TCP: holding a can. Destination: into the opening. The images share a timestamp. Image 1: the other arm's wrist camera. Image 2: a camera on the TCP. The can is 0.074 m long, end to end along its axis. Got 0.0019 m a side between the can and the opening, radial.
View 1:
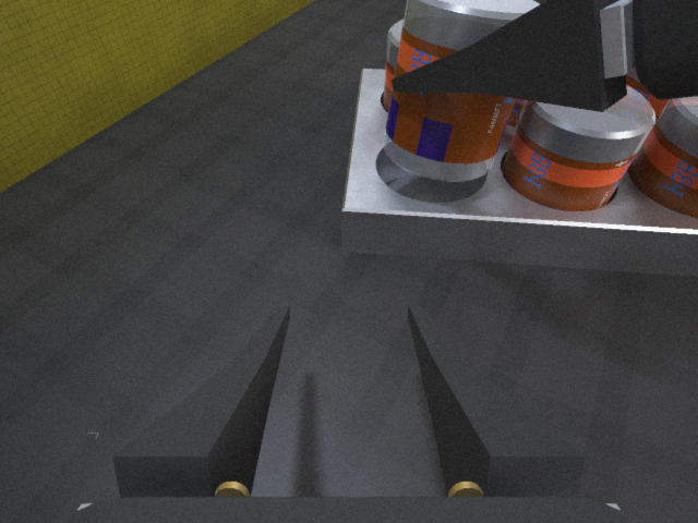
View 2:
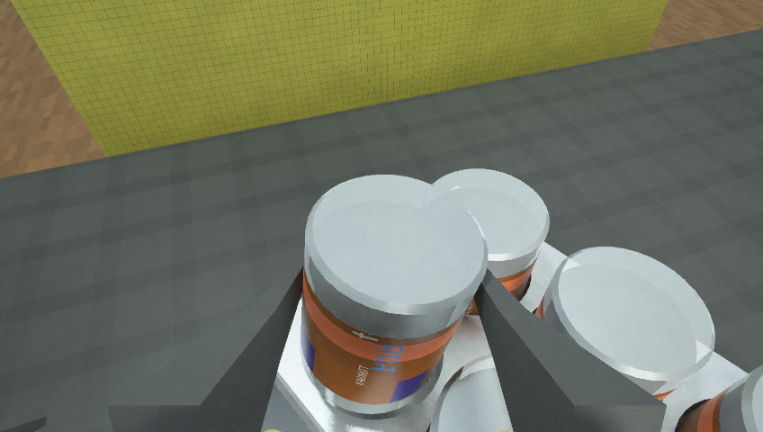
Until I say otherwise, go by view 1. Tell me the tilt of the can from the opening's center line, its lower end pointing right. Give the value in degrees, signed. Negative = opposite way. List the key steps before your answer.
Lower end at (436, 154)
50 mm back along its center line: (462, 55)
If it were straight, that would be at (454, 61)
The difference has a component of 7.0 px right
At about 2.25 px/mm, that's 7.0 / 2.25 = 3.1 mm
Its upper end leans asin(3.1 / 50) = 4° that way, so its lower end points left
=> -4

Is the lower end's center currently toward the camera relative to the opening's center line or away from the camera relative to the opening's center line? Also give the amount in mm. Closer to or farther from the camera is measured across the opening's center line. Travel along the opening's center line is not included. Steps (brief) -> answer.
View 1: lower end at (436, 154), opening at (431, 165)
View 2: lower end at (368, 346), opening at (375, 348)
Let g be the gap along the axis, d the offset away from view 1's camera, and s the offset to the right in view 1
s ≈ 1.8 mm
In view 1 it looks 5.9 mm out along the axis: 0.81 g + 0.59 d = 5.9
In view 2 it looks -3.2 mm across the axis (right is positive): 0.85 d + 0.53 s = -3.2
Solving: g = 10.8 mm, d = -4.9 mm
=> toward, 4.9 mm

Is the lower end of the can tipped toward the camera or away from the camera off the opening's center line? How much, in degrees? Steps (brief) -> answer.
If it were straight, the can would be seen about 55° from end-on
It's seen about 64° from end-on
Its upper end leans 64 - 55 = 9° away from the camera, so its lower end points toward the camera
=> toward, 9°
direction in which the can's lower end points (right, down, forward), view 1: [-0.10, 0.75, 0.66]
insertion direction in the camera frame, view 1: [-0.01, 0.65, 0.76]
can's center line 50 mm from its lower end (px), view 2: (387, 276)
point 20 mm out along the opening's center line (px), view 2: (375, 327)
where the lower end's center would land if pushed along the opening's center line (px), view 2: (369, 357)
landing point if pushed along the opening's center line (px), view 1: (433, 171)

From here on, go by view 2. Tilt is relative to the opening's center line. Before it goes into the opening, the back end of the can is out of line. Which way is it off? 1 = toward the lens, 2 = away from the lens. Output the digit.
2

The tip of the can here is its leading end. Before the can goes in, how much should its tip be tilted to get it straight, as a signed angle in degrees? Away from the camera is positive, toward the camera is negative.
+2°
